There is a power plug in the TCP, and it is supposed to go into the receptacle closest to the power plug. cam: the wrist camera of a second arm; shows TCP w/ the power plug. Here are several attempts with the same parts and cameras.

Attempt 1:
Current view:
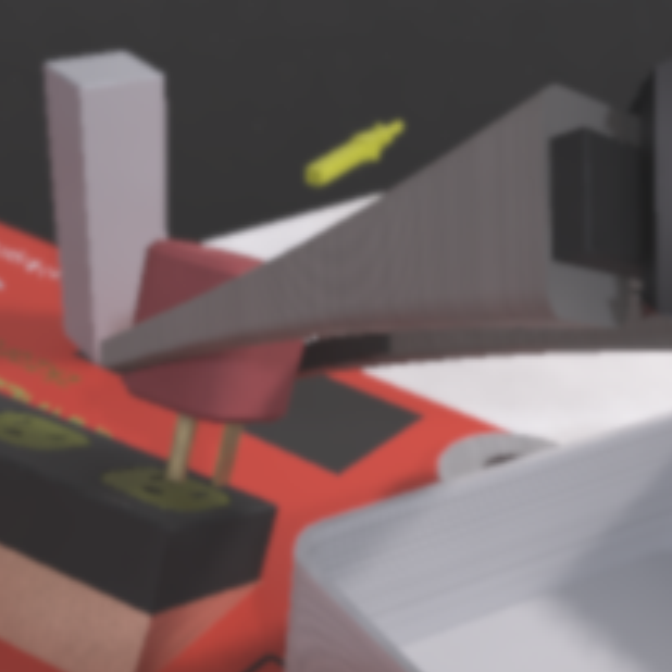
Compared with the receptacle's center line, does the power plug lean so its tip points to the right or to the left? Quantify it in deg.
0°
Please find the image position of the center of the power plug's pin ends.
(187, 478)
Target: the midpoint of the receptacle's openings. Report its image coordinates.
(166, 488)

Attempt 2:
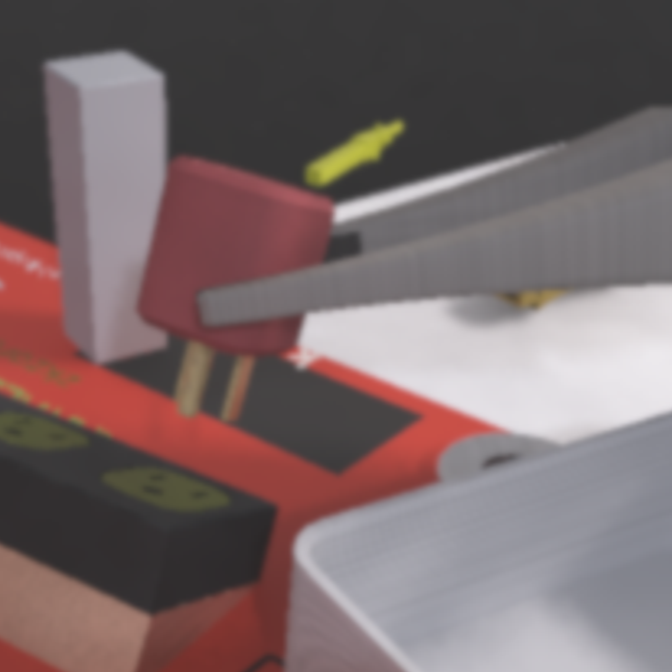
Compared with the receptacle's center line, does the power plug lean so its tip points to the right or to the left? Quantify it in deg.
2° left
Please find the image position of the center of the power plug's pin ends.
(196, 413)
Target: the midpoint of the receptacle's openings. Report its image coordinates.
(166, 488)

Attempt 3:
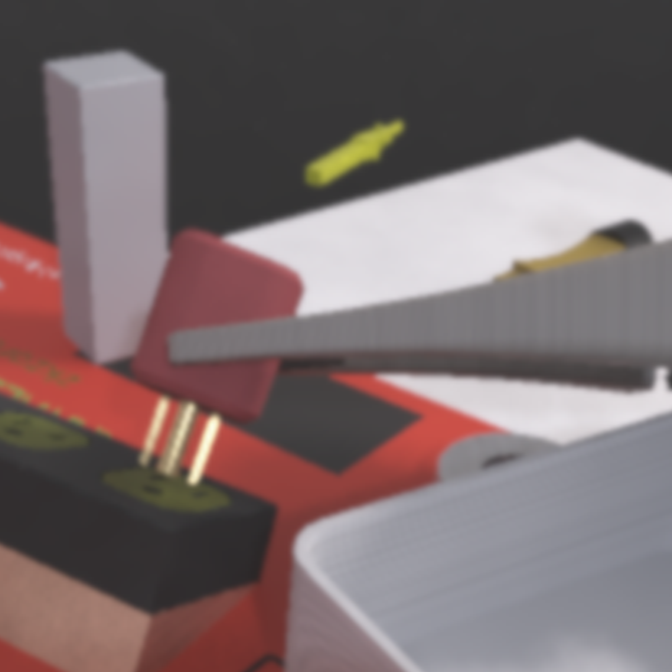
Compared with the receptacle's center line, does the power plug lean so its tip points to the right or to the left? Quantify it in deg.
7° left
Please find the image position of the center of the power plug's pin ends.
(166, 474)
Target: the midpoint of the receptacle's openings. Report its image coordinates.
(166, 488)

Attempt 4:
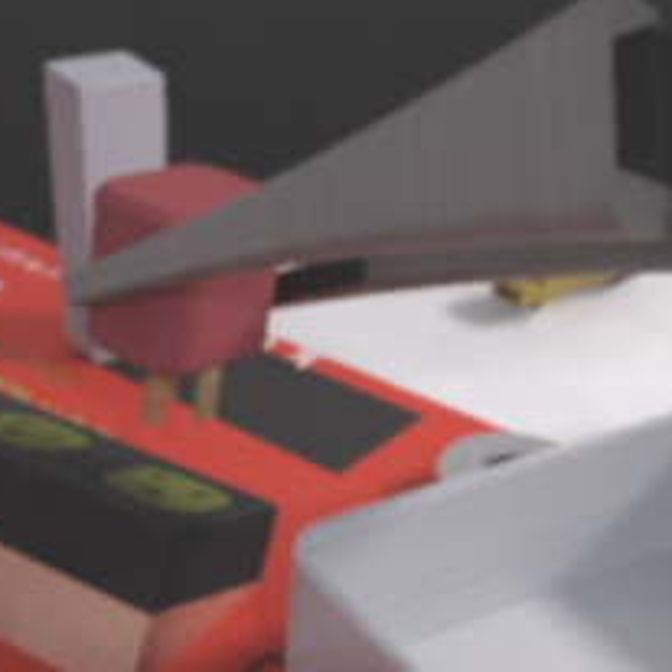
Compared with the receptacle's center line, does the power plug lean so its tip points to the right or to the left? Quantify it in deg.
6° right
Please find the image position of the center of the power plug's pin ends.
(169, 416)
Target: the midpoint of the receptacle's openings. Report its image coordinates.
(166, 488)

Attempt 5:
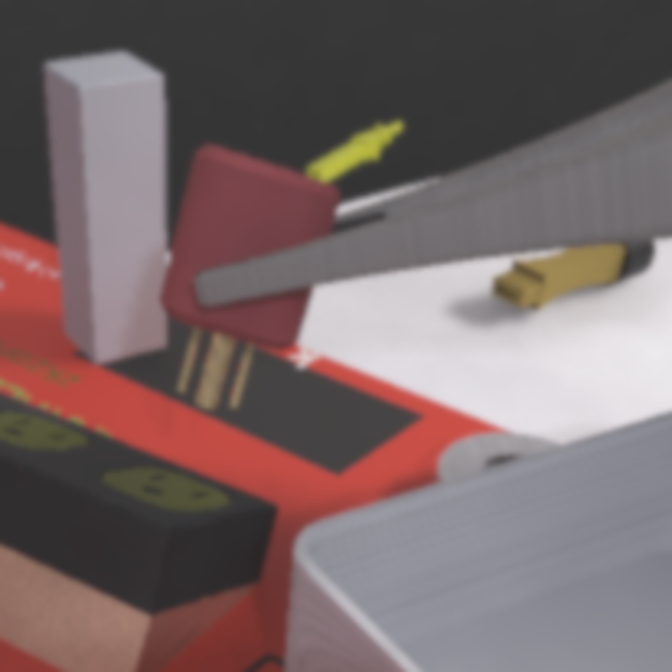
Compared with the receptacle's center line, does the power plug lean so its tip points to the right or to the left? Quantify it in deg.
3° left
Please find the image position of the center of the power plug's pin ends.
(206, 402)
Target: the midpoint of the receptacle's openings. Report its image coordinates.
(166, 488)

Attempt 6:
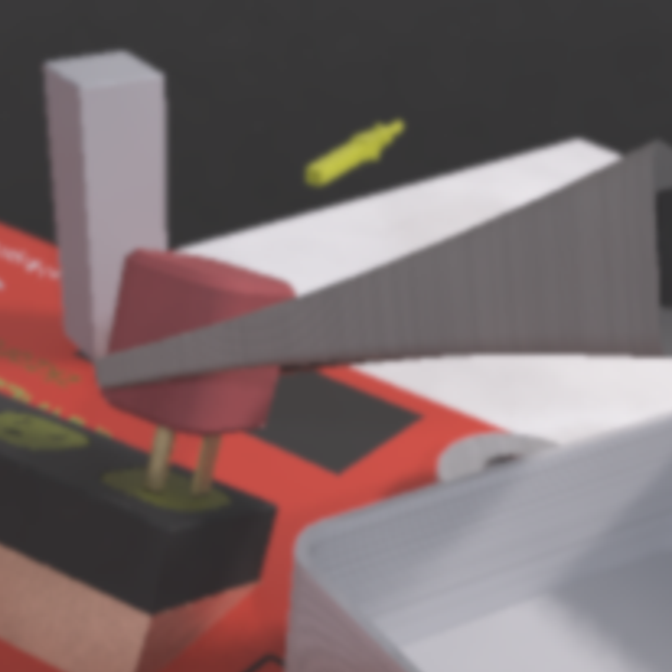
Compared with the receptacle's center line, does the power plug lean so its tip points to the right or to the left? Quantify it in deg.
0°
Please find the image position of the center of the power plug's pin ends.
(166, 487)
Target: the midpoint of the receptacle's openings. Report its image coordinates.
(166, 488)

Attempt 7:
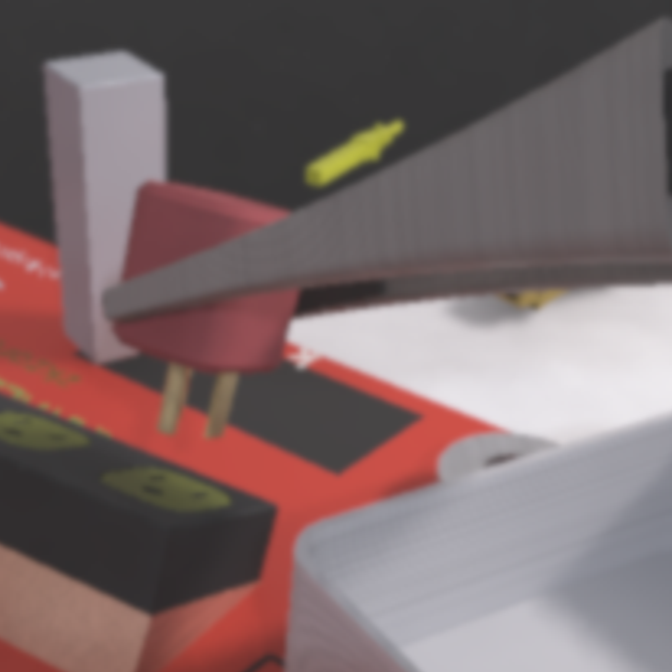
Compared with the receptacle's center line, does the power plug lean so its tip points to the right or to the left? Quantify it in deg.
0°
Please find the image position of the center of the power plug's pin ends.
(180, 431)
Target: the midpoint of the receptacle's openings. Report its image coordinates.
(166, 488)
